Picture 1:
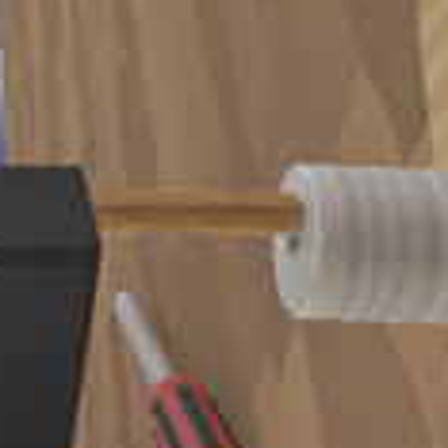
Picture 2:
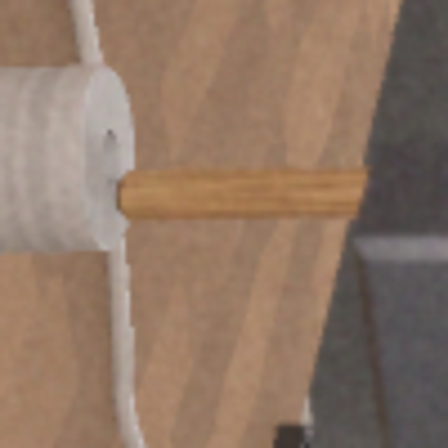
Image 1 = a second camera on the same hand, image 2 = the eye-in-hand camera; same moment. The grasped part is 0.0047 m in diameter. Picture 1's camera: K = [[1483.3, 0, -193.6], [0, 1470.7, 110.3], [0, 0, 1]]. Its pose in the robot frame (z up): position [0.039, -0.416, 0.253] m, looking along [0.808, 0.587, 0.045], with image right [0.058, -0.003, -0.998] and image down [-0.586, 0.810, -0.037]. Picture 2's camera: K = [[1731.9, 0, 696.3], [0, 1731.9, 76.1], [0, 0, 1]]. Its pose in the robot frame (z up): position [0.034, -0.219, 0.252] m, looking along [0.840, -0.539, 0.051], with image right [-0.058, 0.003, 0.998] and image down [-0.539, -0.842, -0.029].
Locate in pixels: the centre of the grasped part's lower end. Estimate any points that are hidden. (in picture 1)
(299, 214)

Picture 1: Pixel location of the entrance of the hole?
(293, 240)

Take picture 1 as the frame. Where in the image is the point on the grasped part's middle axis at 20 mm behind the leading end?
(112, 211)

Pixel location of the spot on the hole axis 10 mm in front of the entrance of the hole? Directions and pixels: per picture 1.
(200, 237)

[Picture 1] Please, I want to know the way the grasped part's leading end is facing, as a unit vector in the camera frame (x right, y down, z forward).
[1.00, 0.02, -0.02]

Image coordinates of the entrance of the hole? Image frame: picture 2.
(111, 157)

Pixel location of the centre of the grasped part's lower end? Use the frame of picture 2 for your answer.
(120, 195)

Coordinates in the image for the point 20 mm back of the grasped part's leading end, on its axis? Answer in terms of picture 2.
(340, 192)

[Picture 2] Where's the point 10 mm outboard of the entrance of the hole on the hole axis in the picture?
(223, 154)

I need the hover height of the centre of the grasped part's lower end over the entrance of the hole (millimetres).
0.2 mm

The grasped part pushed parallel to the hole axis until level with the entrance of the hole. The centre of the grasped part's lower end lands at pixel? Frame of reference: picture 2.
(118, 195)

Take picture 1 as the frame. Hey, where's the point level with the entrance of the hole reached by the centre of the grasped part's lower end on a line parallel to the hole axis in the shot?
(301, 214)

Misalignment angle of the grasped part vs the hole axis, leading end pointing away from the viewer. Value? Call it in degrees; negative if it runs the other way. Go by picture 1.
1.5

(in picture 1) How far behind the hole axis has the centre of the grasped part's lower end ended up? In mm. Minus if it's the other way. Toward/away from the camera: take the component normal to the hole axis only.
-2.8

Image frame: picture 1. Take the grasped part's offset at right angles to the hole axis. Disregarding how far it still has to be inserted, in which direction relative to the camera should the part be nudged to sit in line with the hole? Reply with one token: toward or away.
away

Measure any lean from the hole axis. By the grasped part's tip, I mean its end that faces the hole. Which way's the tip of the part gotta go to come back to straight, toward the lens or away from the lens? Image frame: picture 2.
Toward

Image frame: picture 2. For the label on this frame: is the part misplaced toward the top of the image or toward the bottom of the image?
Bottom

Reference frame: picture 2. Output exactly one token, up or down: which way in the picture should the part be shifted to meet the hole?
up
